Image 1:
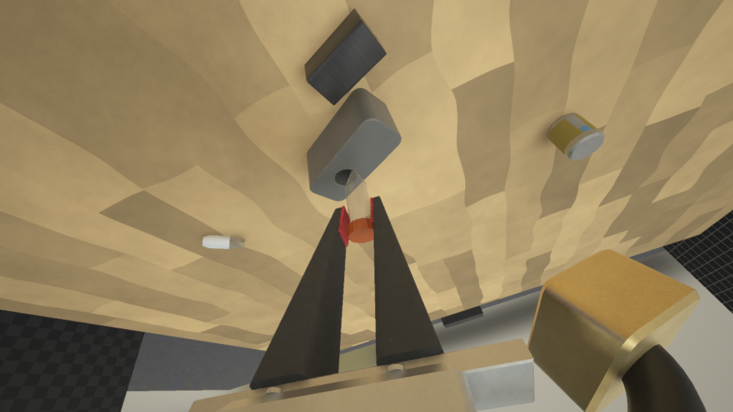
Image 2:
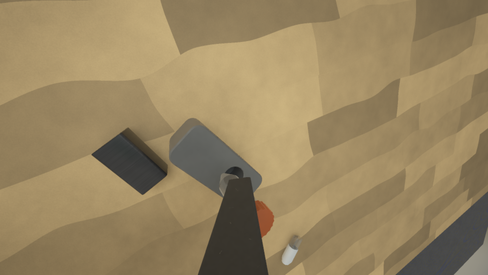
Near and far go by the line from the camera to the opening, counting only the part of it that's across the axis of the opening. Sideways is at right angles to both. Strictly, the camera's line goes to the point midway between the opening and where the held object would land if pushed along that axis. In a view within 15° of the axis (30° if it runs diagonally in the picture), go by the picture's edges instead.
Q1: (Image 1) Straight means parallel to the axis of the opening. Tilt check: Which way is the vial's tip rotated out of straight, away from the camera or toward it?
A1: The tip is rotated 4° toward the camera.
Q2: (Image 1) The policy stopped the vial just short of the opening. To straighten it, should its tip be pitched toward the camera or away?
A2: Its tip should be pitched away from the camera.
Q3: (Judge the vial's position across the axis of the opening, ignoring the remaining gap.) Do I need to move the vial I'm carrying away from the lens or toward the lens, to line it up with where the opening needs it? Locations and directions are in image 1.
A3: I need to move it away from the lens.
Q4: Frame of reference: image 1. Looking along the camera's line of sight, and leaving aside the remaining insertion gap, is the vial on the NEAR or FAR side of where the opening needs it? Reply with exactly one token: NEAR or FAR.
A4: NEAR
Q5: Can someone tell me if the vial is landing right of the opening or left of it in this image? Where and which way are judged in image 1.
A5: It's landing right of it.
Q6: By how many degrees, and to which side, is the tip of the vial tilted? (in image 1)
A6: 4° to the right
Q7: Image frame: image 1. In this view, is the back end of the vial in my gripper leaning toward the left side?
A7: Yes
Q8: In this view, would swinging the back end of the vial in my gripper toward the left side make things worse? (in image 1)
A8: Yes
